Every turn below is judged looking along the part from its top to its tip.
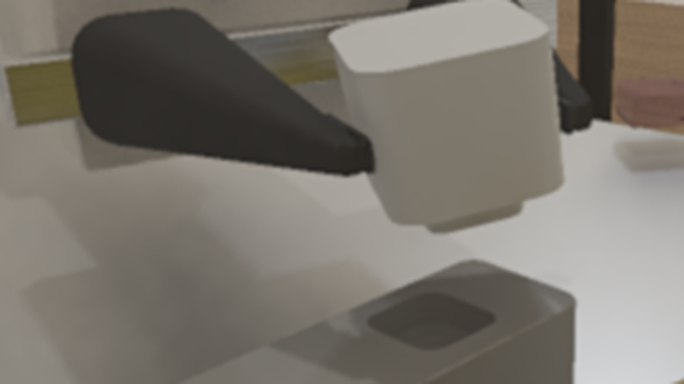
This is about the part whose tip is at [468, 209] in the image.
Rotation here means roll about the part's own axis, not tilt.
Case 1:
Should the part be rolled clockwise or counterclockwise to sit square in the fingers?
counterclockwise
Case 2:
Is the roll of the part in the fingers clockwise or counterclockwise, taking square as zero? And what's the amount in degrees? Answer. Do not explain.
clockwise, 17.2°
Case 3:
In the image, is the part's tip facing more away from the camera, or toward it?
away
